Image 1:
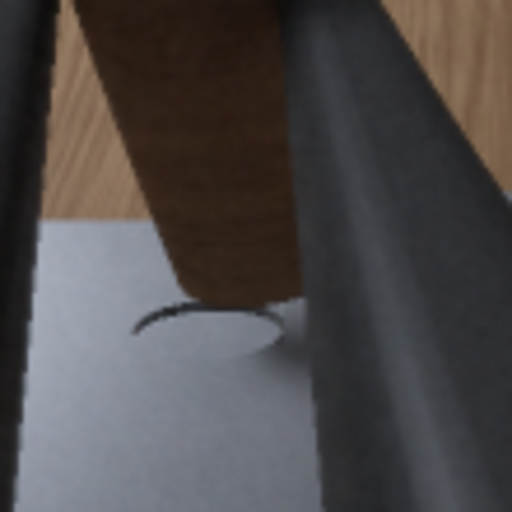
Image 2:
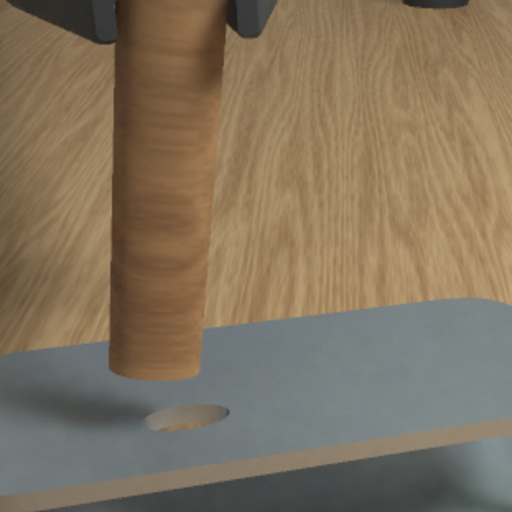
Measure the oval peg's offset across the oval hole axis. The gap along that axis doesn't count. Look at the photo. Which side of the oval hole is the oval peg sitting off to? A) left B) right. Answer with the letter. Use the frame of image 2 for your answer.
A
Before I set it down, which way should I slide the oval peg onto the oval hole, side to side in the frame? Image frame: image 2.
Right
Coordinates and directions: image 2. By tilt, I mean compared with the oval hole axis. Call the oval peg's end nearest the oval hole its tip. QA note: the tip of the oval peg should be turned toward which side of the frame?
Right
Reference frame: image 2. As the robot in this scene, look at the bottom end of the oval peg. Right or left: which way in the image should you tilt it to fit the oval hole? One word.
right
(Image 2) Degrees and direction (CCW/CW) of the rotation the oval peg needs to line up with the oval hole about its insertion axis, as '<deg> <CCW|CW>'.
3 CCW
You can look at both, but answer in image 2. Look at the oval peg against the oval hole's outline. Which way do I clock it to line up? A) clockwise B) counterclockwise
B
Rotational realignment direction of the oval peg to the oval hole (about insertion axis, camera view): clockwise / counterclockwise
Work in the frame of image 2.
counterclockwise
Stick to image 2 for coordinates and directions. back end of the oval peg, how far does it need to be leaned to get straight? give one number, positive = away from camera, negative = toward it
+2°
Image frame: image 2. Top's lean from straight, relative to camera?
2° toward the camera.
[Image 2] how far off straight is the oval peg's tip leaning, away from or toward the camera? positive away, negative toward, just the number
+2°
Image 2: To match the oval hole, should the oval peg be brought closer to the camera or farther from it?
Farther
